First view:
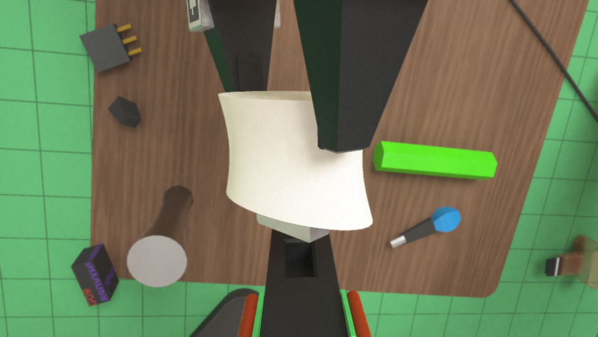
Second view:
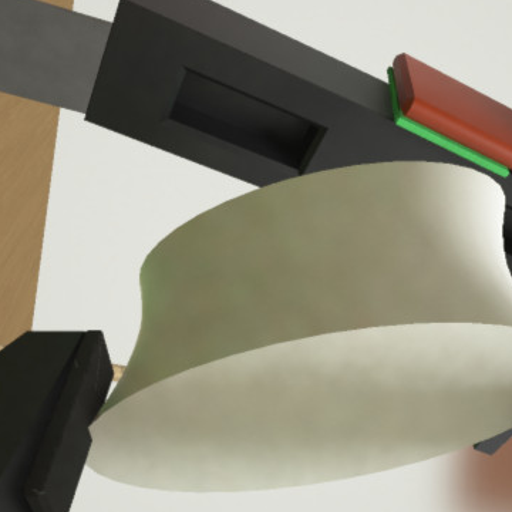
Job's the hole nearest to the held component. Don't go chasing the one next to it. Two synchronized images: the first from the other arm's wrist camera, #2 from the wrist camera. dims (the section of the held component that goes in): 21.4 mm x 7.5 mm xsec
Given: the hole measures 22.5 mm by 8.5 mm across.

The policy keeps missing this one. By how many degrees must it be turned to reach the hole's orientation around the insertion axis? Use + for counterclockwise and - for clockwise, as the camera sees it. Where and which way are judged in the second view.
-44°
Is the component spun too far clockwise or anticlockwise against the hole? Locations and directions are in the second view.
anticlockwise
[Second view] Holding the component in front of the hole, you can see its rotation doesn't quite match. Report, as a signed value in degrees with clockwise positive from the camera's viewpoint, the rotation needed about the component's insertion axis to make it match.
+44 degrees
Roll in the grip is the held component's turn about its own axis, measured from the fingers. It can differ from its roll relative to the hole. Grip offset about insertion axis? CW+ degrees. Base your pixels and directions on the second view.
-18°
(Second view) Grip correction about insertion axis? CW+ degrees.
+18°
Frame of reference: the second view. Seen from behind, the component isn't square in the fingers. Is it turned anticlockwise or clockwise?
anticlockwise
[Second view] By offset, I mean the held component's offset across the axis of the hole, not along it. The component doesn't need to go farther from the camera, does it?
No, it doesn't.
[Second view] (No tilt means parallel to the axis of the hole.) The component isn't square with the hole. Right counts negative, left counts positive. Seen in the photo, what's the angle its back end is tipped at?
3°
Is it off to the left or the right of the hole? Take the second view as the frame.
right
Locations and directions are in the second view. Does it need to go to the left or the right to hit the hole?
left
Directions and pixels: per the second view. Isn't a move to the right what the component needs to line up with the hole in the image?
No
